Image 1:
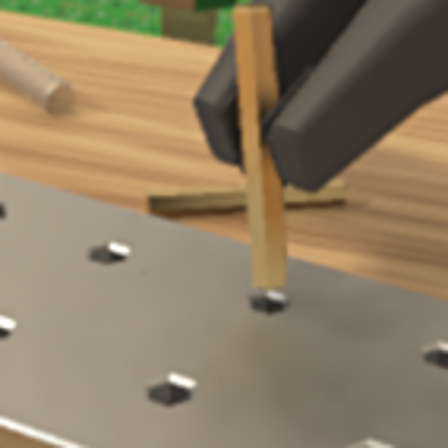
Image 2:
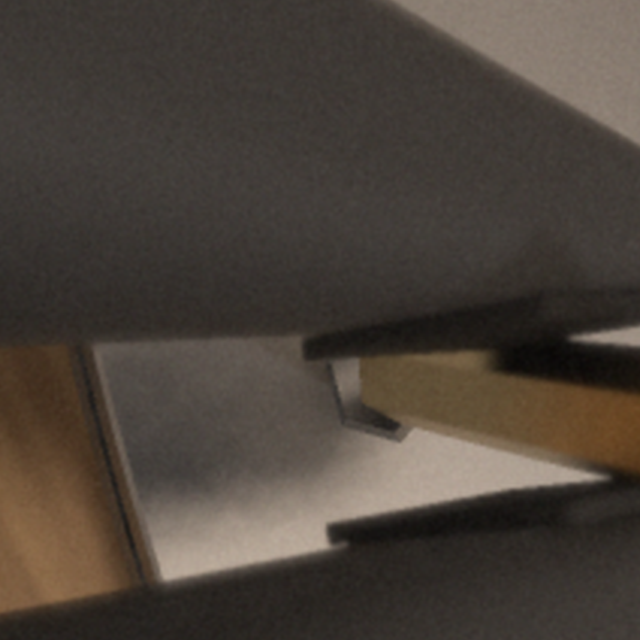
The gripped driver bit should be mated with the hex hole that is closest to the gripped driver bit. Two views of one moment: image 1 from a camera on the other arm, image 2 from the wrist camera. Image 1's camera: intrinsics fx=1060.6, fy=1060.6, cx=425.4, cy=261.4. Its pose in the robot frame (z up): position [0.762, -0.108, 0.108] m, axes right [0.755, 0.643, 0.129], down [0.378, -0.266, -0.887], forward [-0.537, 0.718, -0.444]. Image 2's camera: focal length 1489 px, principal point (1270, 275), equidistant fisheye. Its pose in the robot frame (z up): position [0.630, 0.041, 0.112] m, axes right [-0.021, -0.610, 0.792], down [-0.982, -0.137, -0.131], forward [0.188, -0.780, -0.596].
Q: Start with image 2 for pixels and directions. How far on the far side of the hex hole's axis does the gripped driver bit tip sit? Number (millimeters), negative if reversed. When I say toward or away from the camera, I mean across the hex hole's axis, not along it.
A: -0.2

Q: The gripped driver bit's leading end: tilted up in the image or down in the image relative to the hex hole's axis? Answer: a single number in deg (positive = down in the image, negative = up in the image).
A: -8

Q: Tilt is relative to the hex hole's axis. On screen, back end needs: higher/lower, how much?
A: Higher, 8°

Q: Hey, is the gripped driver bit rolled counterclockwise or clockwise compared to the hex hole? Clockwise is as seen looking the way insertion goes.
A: Clockwise

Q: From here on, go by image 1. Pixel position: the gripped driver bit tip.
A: (271, 283)

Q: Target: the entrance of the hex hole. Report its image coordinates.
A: (268, 302)

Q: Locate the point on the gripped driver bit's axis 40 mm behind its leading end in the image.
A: (256, 60)

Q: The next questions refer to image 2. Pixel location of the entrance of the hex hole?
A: (383, 378)

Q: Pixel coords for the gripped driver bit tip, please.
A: (397, 372)

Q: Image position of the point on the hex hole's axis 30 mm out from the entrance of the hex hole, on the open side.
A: (568, 333)

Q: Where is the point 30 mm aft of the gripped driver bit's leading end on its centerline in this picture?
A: (612, 412)

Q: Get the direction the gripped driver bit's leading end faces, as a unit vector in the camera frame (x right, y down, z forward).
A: [-0.81, -0.01, 0.58]

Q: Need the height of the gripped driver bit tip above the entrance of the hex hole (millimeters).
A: 3.8 mm

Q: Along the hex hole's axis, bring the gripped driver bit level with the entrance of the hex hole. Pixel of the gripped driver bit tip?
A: (379, 377)

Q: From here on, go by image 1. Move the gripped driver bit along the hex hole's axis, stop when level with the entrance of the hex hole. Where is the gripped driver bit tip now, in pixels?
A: (269, 302)

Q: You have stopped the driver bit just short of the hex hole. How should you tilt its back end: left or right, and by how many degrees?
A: Right, 7°

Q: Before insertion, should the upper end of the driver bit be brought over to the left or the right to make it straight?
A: right
